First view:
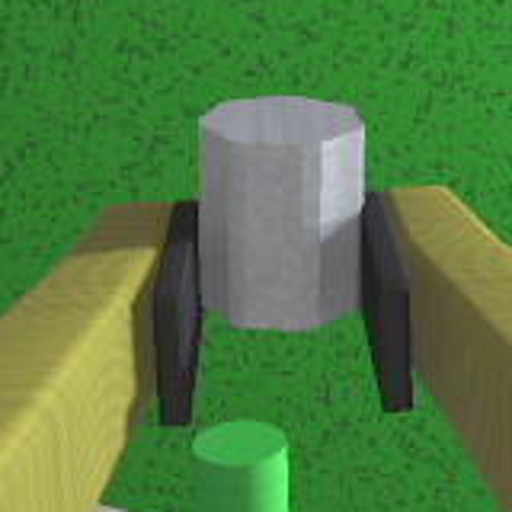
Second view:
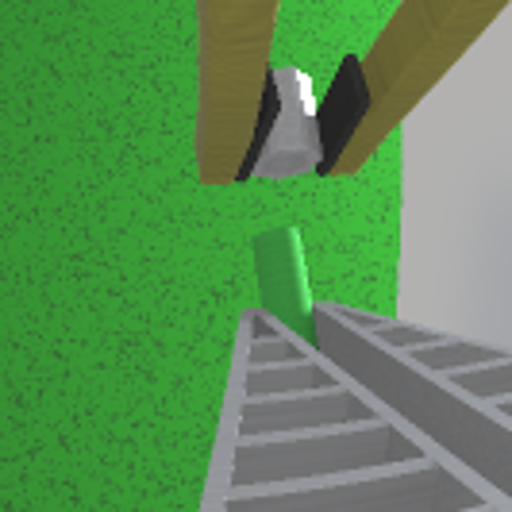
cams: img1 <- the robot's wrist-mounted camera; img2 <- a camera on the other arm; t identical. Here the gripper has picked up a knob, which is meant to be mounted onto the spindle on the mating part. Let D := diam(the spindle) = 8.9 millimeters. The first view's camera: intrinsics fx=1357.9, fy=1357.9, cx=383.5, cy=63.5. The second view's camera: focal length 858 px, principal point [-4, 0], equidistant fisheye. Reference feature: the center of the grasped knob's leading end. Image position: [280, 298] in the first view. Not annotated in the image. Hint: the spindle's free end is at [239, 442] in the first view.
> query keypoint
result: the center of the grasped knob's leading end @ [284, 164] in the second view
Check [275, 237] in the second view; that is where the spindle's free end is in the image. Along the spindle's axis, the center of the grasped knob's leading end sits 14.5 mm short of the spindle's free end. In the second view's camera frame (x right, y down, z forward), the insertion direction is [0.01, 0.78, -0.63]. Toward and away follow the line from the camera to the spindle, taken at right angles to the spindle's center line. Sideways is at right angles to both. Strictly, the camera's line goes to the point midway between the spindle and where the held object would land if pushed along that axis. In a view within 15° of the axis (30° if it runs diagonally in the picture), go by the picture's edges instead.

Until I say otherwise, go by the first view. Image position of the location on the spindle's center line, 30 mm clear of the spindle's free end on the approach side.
[227, 134]

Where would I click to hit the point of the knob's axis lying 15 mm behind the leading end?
[281, 144]

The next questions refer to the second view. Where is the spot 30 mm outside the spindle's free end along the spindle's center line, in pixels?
[249, 99]

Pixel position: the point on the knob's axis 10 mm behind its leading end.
[278, 118]

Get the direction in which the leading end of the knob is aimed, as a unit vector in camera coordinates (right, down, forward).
[-0.03, 0.82, -0.57]

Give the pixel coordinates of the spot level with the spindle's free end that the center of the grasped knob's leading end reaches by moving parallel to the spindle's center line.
[298, 233]

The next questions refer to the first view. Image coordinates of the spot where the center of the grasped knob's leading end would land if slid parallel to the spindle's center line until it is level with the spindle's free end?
[284, 443]

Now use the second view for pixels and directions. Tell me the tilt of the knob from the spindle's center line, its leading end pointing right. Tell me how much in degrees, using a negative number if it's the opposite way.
-3

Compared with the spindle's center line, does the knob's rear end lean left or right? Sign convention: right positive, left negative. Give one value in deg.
3

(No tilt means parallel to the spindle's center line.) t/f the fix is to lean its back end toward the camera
false

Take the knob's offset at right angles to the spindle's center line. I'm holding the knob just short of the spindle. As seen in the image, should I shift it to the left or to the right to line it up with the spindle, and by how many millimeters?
To the left, 4.3 mm

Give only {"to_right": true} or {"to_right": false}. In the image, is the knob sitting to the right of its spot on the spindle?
{"to_right": true}

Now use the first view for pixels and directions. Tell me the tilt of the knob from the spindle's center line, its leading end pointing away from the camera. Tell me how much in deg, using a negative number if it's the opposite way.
4

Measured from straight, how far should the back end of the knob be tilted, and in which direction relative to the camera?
4°, away from the camera
